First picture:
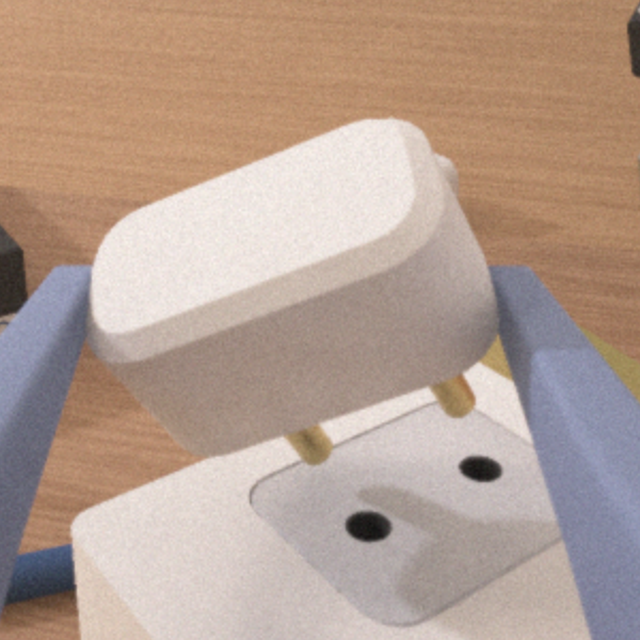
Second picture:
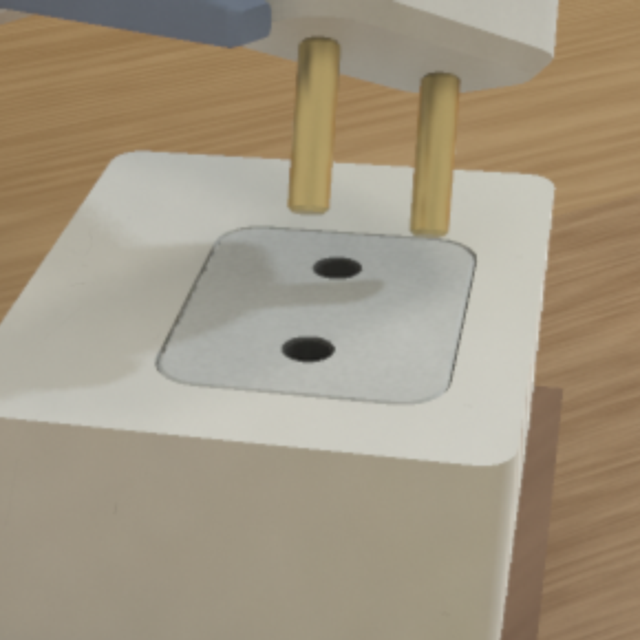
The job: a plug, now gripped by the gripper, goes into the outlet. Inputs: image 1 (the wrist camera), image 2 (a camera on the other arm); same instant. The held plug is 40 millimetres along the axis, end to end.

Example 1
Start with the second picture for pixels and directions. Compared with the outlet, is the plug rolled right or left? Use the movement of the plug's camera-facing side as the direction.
left

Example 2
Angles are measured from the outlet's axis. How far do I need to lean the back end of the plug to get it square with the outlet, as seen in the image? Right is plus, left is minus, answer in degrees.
-2°

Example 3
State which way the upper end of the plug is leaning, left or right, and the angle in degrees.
Right, 2 degrees

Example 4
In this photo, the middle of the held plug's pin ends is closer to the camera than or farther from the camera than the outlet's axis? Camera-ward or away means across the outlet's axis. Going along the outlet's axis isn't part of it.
farther

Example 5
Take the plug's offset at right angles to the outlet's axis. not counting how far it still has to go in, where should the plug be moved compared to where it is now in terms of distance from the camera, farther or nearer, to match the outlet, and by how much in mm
nearer, 2 mm

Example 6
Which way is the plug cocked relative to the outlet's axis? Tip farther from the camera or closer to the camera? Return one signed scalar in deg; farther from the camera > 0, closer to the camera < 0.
-32
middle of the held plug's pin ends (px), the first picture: (388, 428)
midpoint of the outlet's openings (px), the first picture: (426, 496)
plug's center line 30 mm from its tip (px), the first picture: (287, 282)
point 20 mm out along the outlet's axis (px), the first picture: (434, 356)
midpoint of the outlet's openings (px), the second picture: (323, 306)
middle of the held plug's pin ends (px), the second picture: (370, 225)
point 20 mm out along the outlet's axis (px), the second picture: (327, 131)
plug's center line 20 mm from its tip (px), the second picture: (384, 34)
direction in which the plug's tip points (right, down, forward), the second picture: [-0.07, 1.00, 0.06]
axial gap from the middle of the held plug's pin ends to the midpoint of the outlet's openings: 9 mm
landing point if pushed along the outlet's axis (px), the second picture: (367, 297)
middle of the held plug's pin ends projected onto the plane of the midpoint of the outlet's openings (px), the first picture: (386, 486)

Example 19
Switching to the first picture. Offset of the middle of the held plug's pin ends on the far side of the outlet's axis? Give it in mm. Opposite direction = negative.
1

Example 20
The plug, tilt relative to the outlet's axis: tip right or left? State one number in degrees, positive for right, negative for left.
22

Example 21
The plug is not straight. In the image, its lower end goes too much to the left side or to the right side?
right
